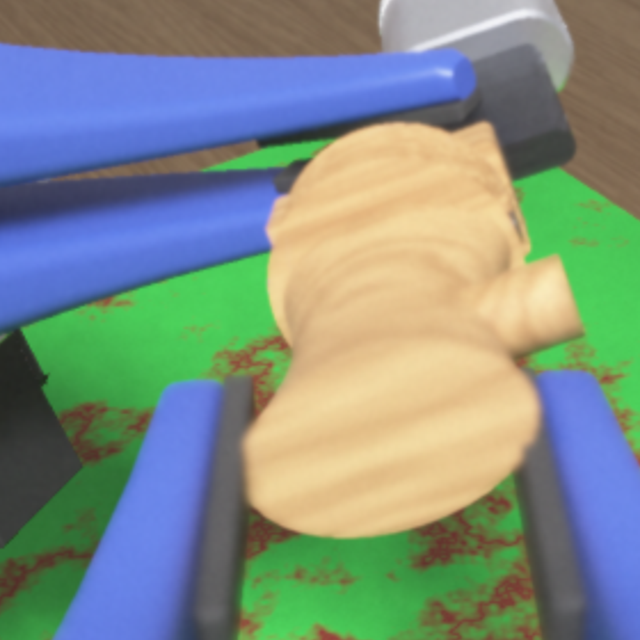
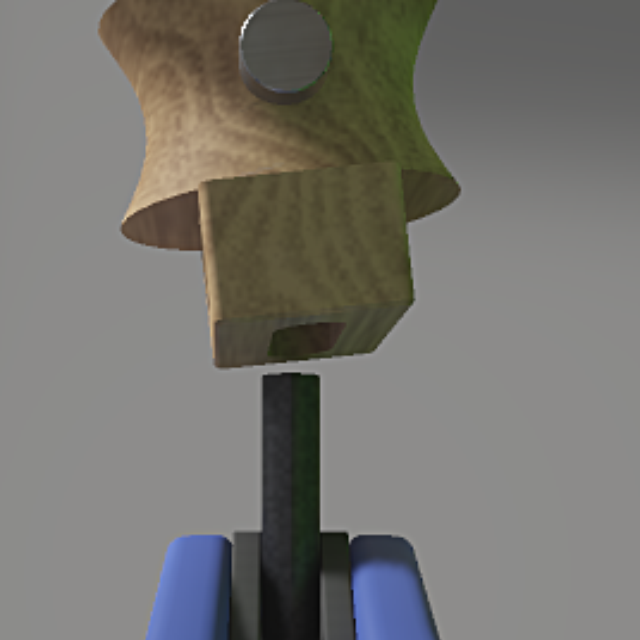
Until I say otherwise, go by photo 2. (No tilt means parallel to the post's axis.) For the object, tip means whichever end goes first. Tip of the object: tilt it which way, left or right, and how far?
6.3° to the left

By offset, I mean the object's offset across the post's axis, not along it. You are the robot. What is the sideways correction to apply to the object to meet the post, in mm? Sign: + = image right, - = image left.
-1.0 mm

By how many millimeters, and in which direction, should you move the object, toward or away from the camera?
11.6 mm away from the camera
